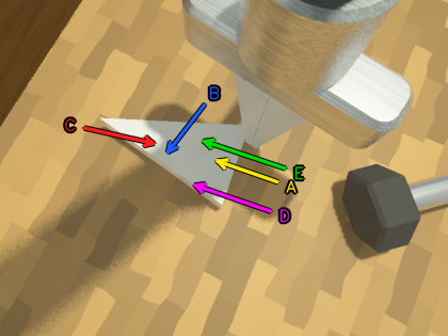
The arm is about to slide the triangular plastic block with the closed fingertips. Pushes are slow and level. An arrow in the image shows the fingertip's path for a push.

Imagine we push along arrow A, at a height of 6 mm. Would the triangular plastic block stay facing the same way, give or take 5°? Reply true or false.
true
